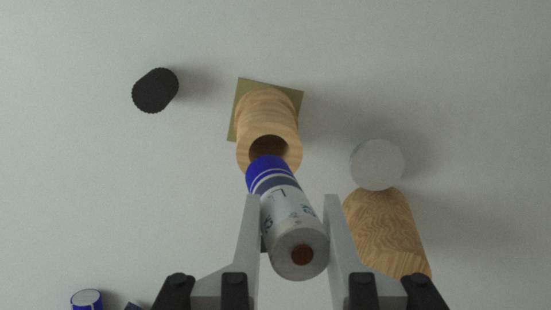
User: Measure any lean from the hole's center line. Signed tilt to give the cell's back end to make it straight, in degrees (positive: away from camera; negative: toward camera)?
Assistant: +3°

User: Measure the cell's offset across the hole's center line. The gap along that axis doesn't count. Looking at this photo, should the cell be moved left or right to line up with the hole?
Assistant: It should be moved right.

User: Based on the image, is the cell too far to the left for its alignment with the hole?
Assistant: Yes

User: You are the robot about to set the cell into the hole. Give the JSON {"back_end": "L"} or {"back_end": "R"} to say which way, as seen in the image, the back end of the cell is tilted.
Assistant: {"back_end": "R"}

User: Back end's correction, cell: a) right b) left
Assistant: b

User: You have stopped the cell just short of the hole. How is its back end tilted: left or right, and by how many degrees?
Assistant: Right, 7°
